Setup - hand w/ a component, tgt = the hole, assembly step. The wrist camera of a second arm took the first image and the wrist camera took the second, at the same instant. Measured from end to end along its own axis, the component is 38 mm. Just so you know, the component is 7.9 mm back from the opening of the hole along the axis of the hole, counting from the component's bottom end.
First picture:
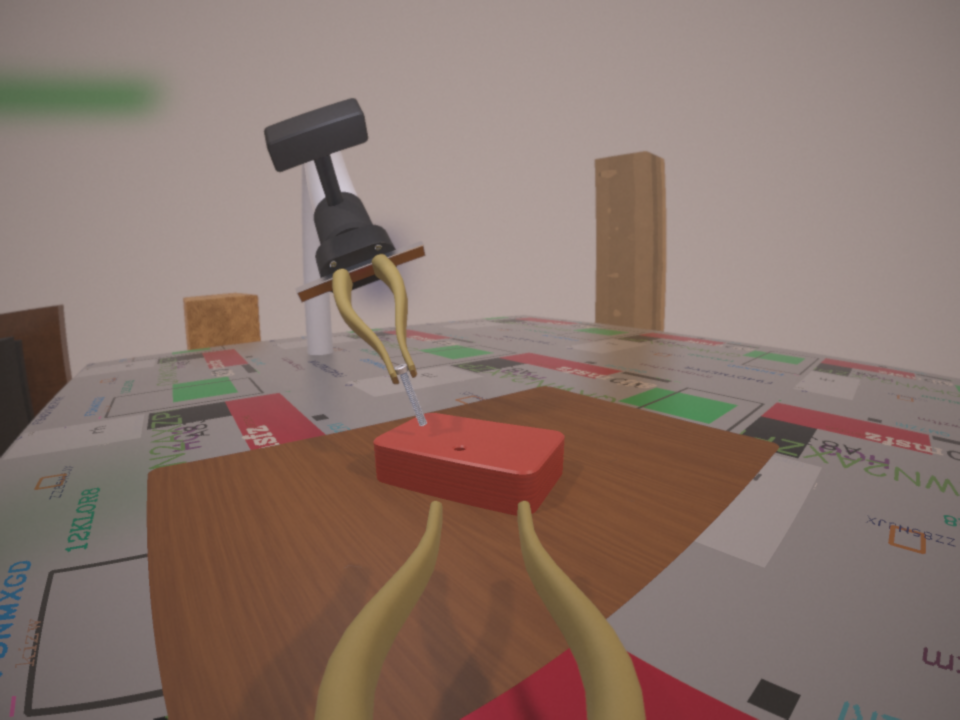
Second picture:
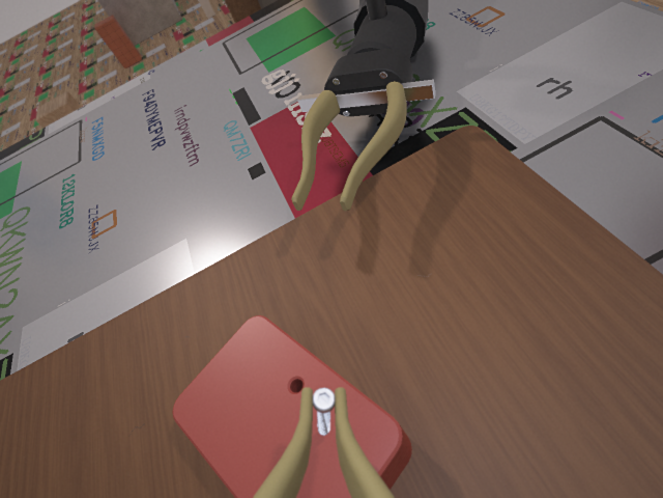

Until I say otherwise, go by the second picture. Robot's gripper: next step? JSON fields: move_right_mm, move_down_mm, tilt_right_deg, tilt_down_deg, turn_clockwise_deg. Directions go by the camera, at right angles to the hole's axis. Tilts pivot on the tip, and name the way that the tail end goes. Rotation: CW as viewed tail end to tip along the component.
{"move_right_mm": -16.4, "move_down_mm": -22.7, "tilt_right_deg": -18, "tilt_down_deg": 0, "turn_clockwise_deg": 0}
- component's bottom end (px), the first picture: (423, 424)
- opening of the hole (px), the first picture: (459, 447)
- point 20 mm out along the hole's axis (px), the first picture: (458, 414)
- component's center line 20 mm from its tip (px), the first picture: (411, 394)
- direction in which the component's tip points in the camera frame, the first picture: [0.31, 0.91, 0.27]
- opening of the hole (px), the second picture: (295, 385)
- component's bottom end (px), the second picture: (323, 429)
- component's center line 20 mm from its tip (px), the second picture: (323, 414)
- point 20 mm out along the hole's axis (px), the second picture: (278, 369)
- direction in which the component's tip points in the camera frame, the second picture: [0.00, 0.61, 0.79]
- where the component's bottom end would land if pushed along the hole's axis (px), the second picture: (329, 434)
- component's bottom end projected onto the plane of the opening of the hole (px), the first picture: (424, 436)
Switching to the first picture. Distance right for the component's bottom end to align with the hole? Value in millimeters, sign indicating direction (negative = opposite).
20.4
